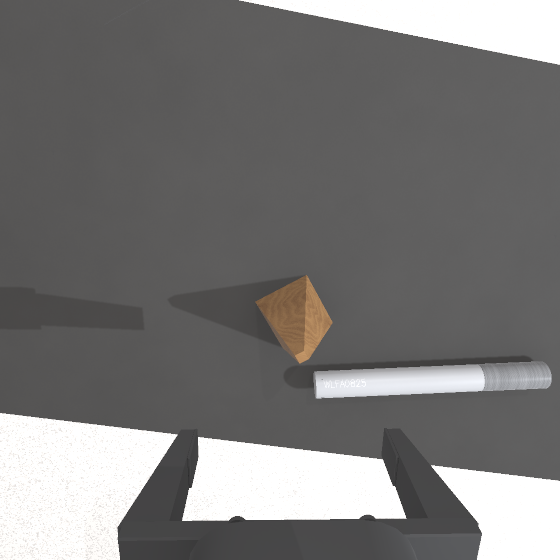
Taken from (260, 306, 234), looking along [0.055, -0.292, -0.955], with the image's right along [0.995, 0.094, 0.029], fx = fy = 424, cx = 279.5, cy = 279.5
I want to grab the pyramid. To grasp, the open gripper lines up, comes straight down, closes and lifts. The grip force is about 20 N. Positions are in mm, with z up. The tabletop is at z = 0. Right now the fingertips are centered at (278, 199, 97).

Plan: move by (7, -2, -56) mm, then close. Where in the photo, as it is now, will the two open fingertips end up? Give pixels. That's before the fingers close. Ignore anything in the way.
(229, 373) and (367, 373)

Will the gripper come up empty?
Yes.

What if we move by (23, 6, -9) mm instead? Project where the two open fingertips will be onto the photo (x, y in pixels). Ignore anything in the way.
(259, 418) and (434, 418)

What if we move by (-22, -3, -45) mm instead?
(165, 383) and (312, 383)

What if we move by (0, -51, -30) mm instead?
(203, 490) and (349, 489)
